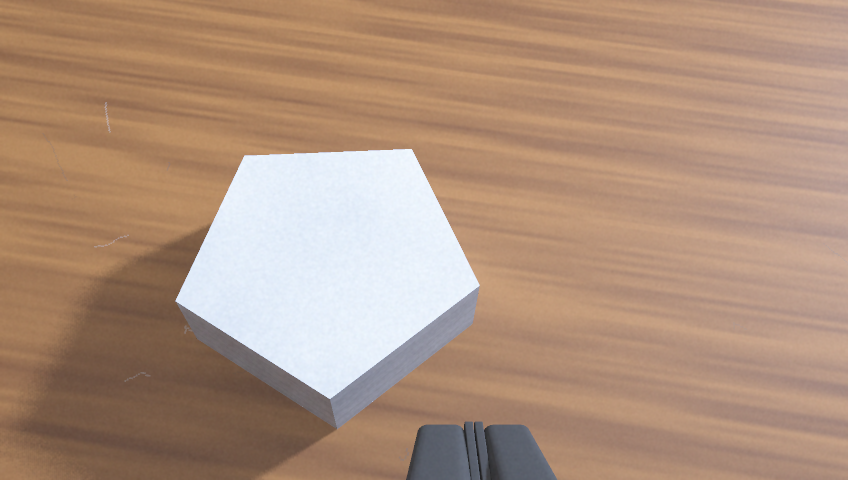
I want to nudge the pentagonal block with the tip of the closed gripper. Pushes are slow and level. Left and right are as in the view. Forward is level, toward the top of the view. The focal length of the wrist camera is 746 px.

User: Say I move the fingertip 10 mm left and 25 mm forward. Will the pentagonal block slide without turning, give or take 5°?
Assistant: No

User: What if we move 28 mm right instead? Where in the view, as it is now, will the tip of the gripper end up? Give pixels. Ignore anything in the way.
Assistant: (656, 456)

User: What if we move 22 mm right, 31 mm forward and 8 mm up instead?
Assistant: (607, 248)
